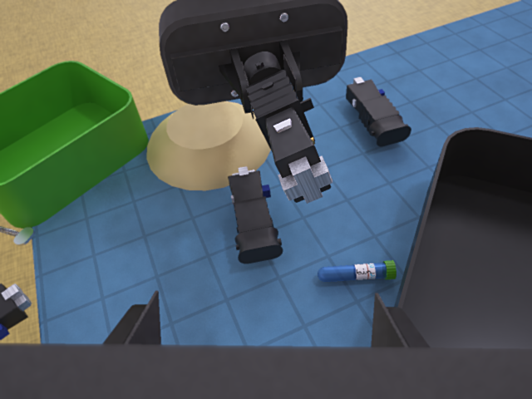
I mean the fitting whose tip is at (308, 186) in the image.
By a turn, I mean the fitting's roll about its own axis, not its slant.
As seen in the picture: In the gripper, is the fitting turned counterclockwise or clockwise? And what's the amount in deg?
17 degrees counterclockwise
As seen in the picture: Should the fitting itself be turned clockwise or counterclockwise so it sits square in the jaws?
clockwise
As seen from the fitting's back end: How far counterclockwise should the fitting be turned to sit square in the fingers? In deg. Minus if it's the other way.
17
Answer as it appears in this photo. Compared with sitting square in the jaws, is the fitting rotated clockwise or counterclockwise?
counterclockwise
